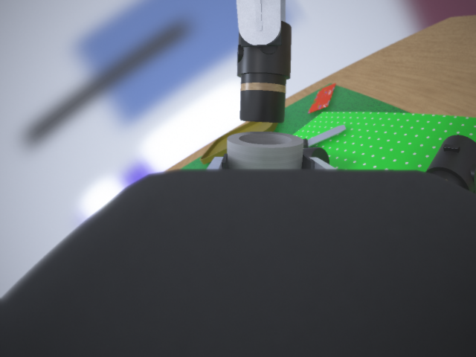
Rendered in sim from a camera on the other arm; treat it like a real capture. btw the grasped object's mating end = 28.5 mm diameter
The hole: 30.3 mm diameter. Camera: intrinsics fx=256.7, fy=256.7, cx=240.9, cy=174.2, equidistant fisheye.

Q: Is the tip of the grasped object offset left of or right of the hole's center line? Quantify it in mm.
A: 2.4 mm left

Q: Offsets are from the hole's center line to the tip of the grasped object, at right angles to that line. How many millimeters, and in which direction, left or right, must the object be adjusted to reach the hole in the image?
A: 2.4 mm, right

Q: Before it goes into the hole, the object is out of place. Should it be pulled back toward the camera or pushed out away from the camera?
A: Pulled back

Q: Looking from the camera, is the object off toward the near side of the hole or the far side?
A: Far side

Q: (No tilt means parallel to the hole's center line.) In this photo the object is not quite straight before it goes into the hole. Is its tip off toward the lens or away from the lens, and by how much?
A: Toward the lens, 7°

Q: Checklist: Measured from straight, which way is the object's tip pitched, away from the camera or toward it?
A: The tip is pitched 7° toward the camera.

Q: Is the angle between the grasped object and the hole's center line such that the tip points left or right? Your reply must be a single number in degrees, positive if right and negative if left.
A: -1

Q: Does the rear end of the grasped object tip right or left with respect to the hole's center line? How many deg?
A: 1° right
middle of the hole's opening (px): (265, 138)
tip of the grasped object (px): (261, 121)
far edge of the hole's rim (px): (265, 133)
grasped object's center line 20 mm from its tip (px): (263, 90)
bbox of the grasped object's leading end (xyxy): [240, 120, 283, 122]
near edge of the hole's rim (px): (265, 144)
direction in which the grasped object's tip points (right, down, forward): [-0.04, 0.97, 0.23]
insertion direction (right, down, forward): [0.00, 0.94, 0.35]
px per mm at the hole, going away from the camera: 0.4

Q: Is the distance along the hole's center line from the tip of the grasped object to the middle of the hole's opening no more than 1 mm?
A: no
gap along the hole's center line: 7.1 mm
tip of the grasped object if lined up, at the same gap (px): (265, 126)
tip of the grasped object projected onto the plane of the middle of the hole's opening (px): (261, 132)
